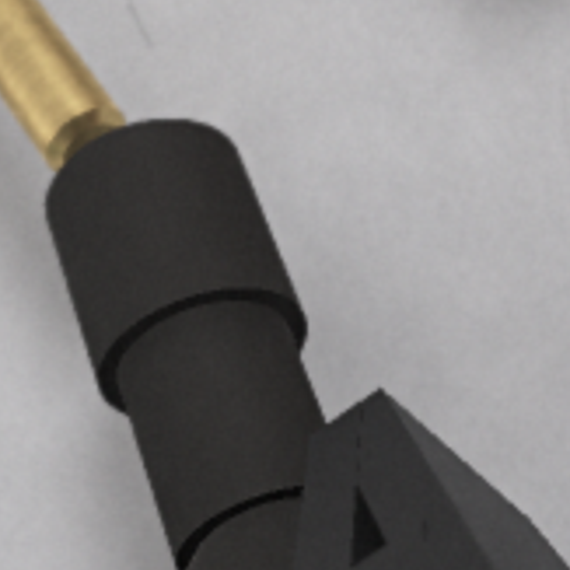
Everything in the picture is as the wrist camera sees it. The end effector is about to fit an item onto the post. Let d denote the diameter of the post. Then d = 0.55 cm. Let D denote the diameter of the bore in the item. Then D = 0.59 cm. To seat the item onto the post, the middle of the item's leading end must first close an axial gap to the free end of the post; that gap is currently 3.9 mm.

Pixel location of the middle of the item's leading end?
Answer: (143, 187)

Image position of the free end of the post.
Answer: (92, 149)

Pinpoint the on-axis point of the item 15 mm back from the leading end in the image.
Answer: (216, 392)

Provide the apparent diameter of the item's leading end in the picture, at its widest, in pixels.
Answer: 203

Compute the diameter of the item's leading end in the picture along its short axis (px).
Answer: 129

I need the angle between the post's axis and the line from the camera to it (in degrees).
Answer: 56.5

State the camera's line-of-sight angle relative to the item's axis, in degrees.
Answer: 51.0

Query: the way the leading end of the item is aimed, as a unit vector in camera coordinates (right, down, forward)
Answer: [-0.31, -0.80, 0.52]

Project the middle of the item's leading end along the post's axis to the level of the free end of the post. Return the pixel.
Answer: (110, 141)

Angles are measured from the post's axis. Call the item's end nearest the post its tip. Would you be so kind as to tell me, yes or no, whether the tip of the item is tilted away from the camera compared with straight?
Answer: Yes

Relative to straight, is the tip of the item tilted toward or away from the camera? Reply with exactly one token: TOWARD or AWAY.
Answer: AWAY

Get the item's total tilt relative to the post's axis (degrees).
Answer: 15.5
